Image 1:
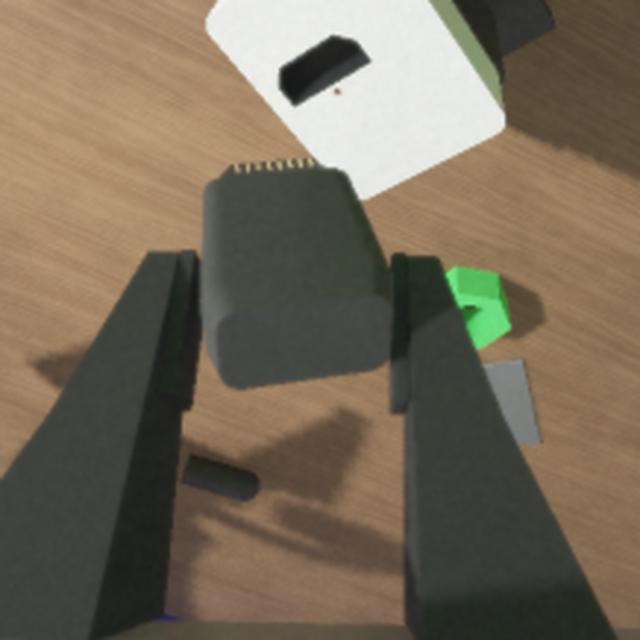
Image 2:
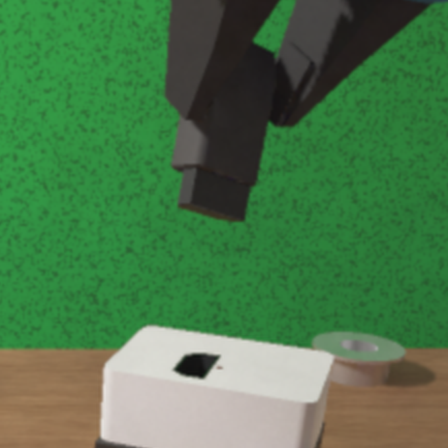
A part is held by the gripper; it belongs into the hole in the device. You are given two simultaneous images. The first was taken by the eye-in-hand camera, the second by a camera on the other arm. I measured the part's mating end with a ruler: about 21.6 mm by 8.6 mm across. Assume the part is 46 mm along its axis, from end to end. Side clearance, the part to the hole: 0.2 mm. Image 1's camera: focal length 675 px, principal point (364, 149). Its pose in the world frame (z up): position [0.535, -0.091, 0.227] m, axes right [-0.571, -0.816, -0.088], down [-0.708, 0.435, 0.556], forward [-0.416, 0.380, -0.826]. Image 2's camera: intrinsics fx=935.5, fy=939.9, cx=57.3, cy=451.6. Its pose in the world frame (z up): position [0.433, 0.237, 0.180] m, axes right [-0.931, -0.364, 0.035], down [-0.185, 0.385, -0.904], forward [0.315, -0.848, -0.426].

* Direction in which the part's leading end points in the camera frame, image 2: [-0.17, 0.98, 0.11]
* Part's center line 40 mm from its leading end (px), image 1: (300, 313)
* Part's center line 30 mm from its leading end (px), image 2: (227, 104)

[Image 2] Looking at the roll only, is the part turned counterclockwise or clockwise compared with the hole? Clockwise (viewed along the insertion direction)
Clockwise
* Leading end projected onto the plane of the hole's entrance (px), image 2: (191, 365)
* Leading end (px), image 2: (207, 213)
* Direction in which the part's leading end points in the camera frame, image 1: [-0.20, -0.38, 0.90]

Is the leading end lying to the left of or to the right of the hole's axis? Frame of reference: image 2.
Left

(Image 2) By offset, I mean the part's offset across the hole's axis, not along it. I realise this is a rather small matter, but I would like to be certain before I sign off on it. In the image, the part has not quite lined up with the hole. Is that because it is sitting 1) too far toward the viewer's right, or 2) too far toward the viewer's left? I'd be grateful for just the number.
2

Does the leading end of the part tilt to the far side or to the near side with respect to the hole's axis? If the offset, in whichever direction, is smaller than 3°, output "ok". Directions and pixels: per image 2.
Near side
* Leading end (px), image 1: (274, 182)
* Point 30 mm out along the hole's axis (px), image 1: (297, 137)
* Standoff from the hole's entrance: 45.2 mm
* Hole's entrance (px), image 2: (195, 364)
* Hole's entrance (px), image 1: (318, 68)
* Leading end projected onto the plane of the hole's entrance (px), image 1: (312, 68)
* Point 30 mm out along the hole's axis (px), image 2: (205, 266)
